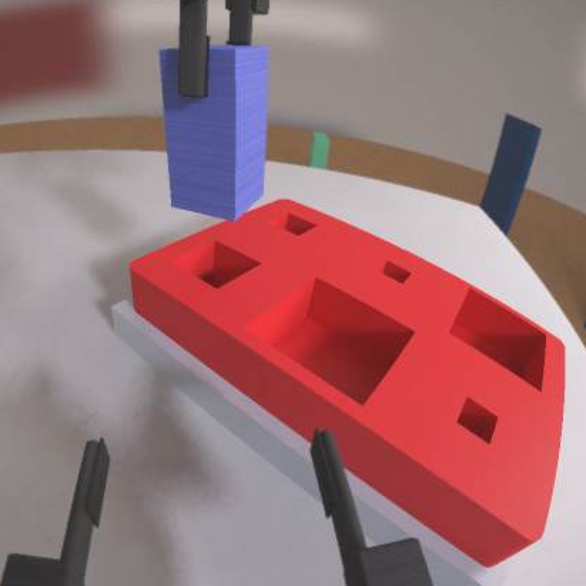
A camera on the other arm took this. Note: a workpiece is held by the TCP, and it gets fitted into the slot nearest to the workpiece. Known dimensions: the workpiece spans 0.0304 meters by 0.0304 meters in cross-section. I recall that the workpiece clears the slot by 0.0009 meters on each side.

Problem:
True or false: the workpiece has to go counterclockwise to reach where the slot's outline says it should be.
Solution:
False.
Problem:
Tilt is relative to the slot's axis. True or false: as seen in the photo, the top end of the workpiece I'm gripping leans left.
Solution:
True
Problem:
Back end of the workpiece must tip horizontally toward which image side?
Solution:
Right
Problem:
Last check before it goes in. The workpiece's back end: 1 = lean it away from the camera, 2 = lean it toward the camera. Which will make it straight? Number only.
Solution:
1
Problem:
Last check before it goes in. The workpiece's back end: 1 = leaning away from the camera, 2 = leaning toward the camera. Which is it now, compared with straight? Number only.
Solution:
2
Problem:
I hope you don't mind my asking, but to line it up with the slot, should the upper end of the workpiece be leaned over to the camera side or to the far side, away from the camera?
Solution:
Far side
